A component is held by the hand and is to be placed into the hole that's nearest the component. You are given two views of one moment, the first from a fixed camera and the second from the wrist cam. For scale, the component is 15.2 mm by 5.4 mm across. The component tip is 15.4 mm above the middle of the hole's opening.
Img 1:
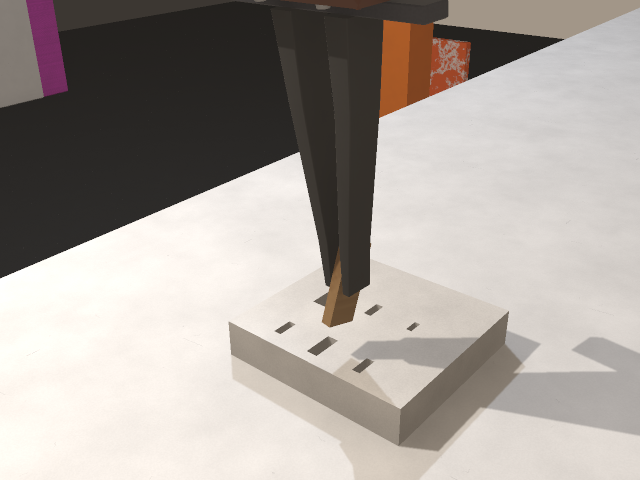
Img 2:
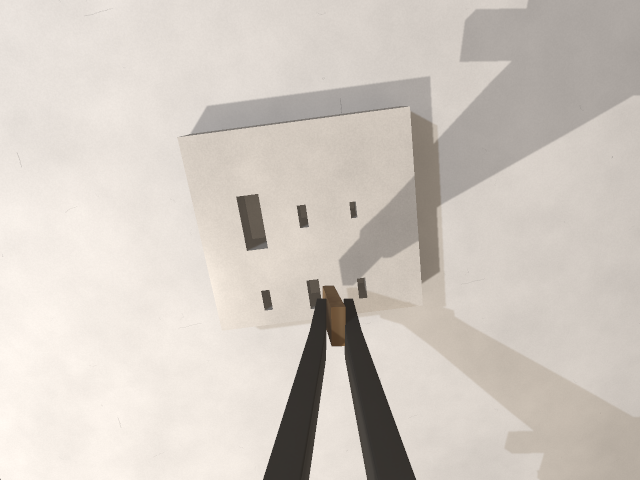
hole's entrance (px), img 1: (322, 345)
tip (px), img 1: (337, 321)
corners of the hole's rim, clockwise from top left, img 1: (306, 351), (328, 336), (338, 340), (316, 356)
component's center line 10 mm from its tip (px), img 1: (341, 302)
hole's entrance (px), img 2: (314, 294)
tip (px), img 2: (328, 301)
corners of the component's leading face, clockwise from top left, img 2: (322, 285), (333, 285), (334, 317), (322, 317)
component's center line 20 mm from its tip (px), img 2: (332, 312)
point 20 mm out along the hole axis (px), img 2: (314, 312)
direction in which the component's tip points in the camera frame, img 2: [-0.10, -0.10, 0.99]
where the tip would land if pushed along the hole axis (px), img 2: (327, 288)
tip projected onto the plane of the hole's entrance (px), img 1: (337, 348)
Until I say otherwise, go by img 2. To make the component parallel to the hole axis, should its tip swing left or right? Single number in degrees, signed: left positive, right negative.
-4
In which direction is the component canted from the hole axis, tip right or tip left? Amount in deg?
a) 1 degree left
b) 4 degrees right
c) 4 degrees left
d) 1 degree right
c
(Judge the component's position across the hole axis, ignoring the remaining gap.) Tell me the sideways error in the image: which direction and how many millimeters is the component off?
Right, 6.6 mm
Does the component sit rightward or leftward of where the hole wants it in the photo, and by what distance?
Rightward, 6.6 mm
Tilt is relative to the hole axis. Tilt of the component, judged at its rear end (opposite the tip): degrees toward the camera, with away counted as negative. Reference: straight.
12°
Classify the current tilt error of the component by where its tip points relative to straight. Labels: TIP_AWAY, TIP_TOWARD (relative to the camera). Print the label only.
TIP_AWAY
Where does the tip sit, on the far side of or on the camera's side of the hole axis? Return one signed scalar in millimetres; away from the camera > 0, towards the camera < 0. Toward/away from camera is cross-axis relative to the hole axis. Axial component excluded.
-3.3
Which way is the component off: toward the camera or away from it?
Toward the camera, 3.3 mm.
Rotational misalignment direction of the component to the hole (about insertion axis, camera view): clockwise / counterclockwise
clockwise
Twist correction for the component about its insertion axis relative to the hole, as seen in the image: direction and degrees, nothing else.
counterclockwise 7°
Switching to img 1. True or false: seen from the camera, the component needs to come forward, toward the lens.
False
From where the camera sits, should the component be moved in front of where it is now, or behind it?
behind
